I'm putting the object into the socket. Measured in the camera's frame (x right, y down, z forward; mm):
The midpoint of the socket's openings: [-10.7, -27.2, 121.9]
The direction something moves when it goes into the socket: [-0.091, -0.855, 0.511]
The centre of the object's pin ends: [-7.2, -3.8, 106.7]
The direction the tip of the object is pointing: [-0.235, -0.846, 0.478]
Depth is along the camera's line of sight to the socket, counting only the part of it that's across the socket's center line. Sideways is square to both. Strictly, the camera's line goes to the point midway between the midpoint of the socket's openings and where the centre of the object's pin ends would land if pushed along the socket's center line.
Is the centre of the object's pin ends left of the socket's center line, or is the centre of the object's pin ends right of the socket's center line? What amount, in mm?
1 mm right

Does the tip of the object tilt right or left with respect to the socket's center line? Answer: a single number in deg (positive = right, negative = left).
-8

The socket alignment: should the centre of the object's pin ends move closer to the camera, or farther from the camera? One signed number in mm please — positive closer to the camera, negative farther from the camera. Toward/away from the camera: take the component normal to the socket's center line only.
-1

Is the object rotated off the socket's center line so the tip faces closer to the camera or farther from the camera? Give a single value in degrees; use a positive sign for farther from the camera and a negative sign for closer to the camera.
-1
